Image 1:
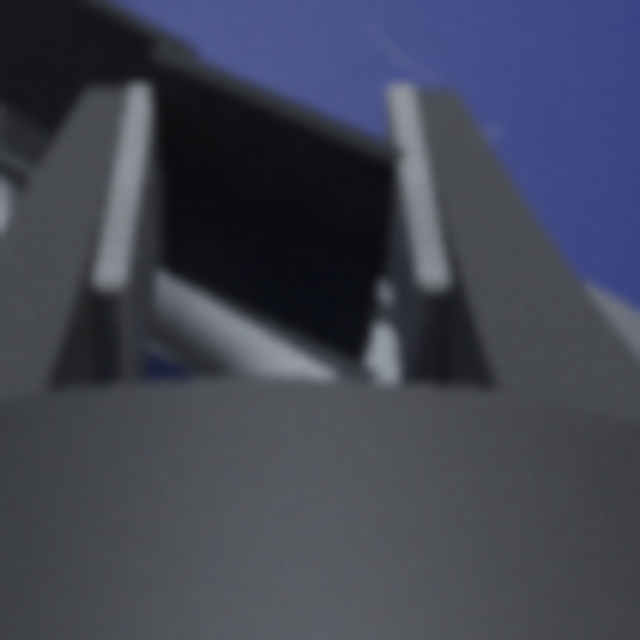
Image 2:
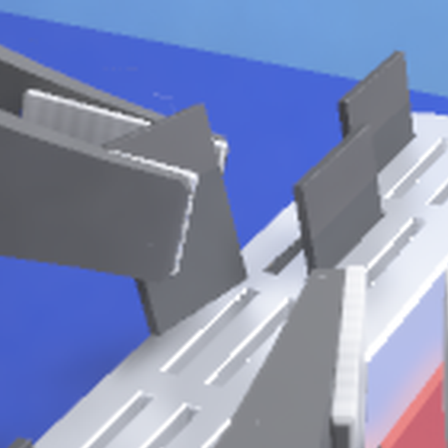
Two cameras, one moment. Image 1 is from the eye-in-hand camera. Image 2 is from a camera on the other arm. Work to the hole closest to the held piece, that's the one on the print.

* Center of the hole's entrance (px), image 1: (267, 321)
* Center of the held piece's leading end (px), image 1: (259, 307)
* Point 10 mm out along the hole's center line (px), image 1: (295, 260)
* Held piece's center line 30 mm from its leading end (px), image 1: (274, 116)
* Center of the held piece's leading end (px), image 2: (201, 306)
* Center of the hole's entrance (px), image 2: (212, 330)
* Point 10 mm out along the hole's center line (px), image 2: (201, 281)
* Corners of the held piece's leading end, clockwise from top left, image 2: (150, 335), (239, 279), (248, 279), (160, 336)
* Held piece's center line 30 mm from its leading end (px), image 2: (156, 136)
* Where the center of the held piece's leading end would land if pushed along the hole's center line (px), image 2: (205, 323)
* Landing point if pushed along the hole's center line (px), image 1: (249, 329)
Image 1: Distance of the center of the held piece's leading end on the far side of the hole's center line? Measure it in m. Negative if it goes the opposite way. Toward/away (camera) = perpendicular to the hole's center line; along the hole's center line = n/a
-0.0021
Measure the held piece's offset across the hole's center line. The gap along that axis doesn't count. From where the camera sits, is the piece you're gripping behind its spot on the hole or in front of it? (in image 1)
In front
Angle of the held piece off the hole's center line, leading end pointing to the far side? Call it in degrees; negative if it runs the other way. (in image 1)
10
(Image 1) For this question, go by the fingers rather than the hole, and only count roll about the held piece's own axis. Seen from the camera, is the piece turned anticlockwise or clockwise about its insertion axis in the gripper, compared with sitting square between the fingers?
Clockwise
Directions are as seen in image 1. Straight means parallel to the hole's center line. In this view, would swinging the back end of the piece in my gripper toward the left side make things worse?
Yes
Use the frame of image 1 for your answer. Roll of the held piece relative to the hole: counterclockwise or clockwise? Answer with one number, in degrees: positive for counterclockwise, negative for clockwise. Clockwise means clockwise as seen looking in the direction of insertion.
-1
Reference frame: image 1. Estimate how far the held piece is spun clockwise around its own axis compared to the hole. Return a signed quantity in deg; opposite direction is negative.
1
